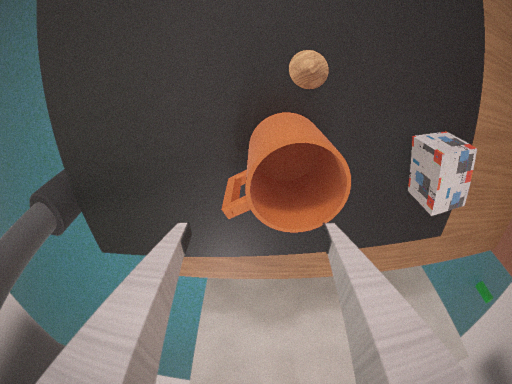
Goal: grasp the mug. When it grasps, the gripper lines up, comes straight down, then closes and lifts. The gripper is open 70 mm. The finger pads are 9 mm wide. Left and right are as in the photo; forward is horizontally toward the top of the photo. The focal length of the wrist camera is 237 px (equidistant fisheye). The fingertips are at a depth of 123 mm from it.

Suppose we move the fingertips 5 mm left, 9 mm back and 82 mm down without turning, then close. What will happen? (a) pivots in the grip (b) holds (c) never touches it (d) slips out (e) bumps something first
b

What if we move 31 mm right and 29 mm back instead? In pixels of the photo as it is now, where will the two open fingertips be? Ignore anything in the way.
(250, 266) and (359, 262)

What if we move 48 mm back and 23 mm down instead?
(208, 259) and (303, 259)
